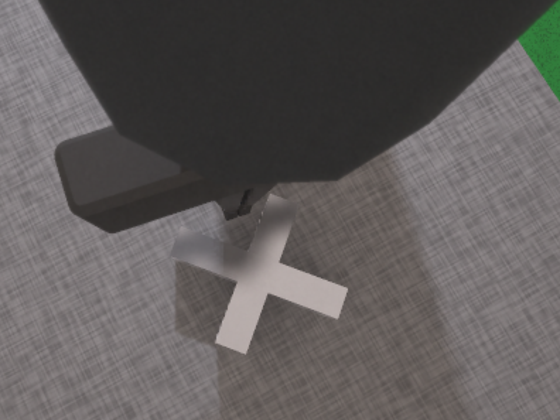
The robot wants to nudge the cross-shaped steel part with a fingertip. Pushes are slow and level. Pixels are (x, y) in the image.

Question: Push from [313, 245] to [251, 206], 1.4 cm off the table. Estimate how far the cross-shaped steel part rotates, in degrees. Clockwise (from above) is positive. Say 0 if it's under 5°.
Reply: -33
